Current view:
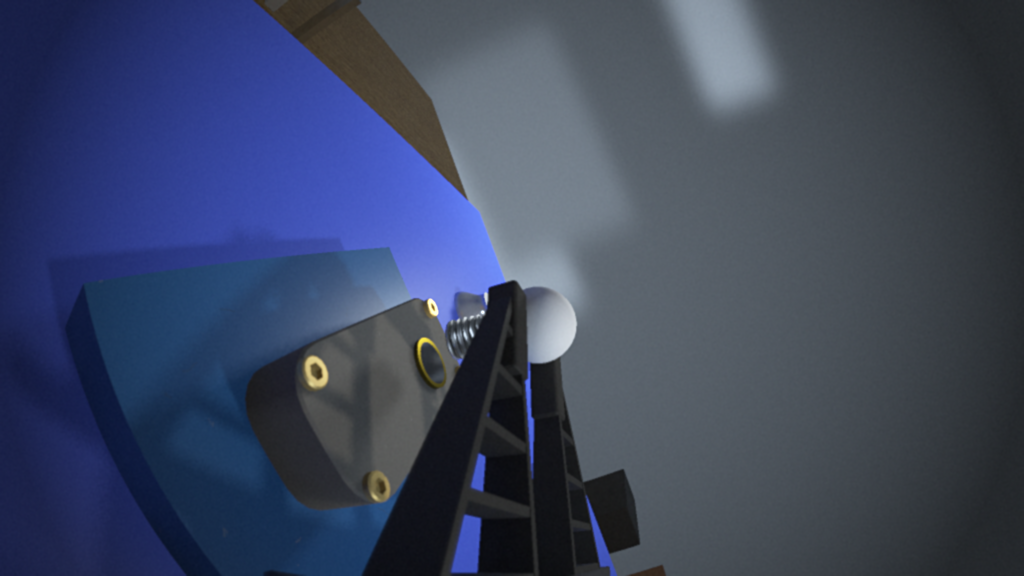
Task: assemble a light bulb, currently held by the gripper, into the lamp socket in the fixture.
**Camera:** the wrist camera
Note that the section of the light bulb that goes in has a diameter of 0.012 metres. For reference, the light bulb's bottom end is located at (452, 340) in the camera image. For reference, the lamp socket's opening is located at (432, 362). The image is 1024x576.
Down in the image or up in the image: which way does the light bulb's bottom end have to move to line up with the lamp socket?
down

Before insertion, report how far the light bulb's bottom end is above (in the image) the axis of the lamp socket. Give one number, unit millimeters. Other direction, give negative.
4.0

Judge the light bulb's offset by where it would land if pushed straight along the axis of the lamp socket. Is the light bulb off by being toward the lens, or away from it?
Toward the lens, 2.7 mm.

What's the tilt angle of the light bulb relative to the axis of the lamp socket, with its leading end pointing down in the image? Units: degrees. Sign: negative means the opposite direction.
-11

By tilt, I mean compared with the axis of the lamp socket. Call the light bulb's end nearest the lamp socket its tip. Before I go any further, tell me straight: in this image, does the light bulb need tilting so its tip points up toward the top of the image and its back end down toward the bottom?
No

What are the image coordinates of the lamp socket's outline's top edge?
(424, 342)

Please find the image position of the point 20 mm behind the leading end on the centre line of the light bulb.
(519, 328)

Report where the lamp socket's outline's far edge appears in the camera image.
(440, 359)

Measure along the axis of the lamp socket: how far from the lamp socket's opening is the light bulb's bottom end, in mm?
10.0 mm

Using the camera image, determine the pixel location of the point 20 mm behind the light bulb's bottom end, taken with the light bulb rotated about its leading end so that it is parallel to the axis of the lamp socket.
(515, 314)

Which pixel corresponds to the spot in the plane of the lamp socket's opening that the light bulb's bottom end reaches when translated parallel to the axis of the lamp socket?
(424, 351)
